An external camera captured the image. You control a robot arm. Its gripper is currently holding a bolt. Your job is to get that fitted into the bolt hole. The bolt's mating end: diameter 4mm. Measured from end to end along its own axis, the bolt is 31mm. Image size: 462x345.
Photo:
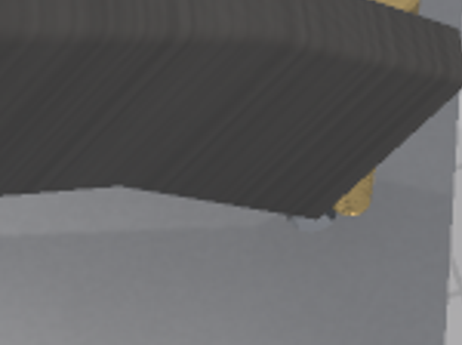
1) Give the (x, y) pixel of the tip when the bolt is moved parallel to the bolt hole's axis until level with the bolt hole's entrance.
(349, 209)
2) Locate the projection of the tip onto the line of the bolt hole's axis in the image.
(311, 199)
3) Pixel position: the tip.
(349, 199)
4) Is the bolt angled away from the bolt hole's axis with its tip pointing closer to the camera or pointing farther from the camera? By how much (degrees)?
Can't tell exactly from this view: probably between 25.0° closer and 5.0° farther. A closer look or another angle would help.
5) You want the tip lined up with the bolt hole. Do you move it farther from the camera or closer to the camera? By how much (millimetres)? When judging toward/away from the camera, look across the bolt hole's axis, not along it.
Closer, 0.1 mm
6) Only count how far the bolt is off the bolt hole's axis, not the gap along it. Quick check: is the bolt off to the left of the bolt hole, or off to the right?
It's off to the right.
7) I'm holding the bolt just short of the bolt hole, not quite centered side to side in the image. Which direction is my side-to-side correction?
Leftward.
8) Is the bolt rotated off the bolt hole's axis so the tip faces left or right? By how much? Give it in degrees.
Unclear from this view: somewhere between 19.0° left and 11.0° right. I'd look again from closer, or from another side.
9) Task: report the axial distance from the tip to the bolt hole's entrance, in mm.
1.6 mm
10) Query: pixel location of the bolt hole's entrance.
(311, 209)
